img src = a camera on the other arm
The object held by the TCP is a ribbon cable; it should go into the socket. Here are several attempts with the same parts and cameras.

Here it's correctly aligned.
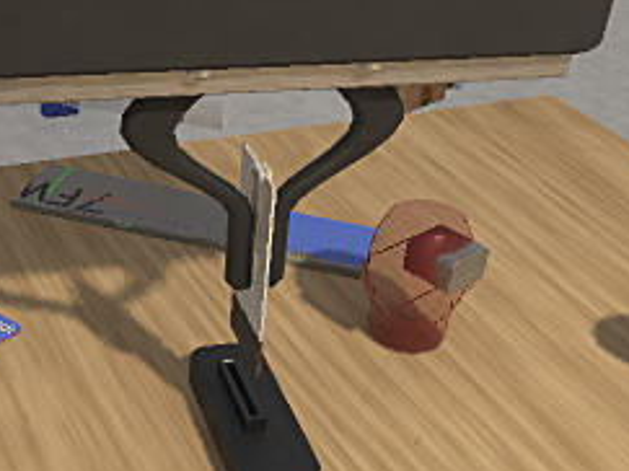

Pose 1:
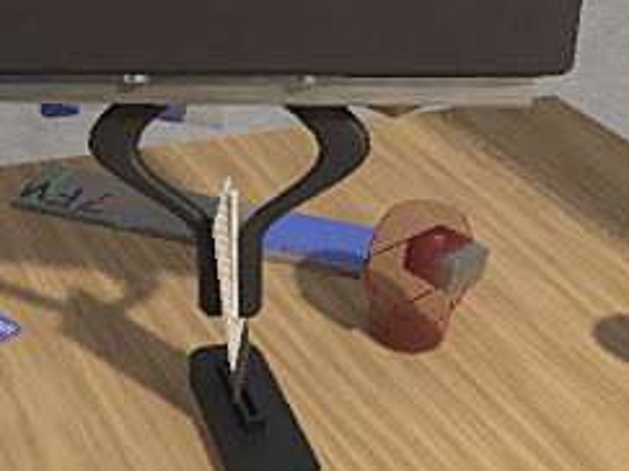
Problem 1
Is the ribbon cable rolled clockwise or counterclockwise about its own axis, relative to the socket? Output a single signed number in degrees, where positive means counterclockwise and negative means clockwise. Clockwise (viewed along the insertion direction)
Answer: -24
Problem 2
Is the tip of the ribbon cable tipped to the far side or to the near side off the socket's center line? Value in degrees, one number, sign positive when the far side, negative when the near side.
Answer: +3
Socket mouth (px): (241, 386)

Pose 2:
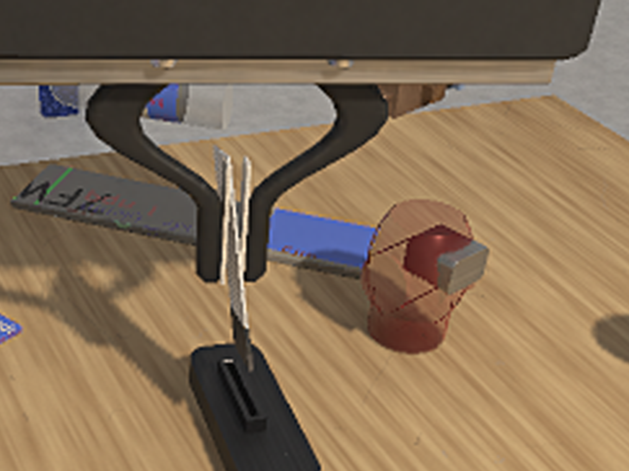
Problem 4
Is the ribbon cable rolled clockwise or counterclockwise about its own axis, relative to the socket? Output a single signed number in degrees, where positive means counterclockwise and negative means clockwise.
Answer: -7
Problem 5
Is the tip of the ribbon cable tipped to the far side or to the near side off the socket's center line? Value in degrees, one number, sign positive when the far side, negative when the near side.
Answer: -17
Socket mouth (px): (241, 386)

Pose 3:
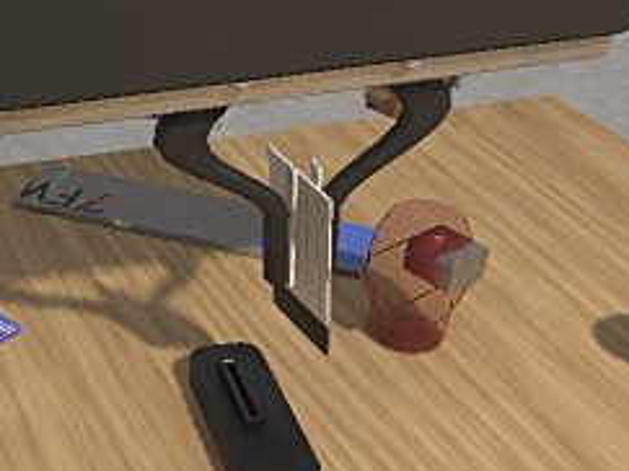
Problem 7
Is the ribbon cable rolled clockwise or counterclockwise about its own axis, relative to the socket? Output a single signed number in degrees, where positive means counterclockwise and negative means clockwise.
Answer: +18
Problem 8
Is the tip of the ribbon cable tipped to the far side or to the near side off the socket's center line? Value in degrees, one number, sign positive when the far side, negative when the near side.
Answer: +14
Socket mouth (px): (241, 386)

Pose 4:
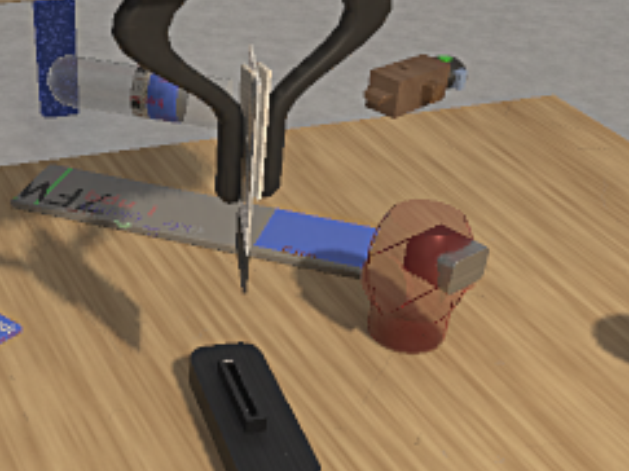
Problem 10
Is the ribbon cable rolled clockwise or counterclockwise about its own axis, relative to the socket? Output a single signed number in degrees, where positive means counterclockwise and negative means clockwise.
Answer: -12
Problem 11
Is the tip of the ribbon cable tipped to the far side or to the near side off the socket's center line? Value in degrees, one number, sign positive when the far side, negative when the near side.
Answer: 0
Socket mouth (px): (241, 386)

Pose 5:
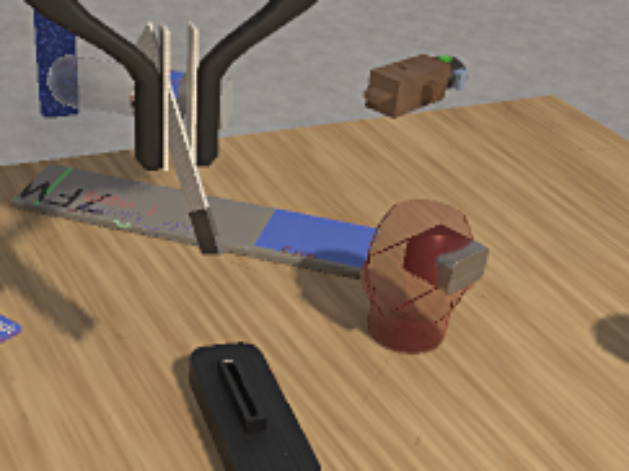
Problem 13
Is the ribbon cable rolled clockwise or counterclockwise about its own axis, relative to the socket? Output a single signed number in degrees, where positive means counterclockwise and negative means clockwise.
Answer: 0
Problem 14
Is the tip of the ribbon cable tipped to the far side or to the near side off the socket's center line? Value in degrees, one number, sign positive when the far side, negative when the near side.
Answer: -25
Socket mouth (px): (241, 386)
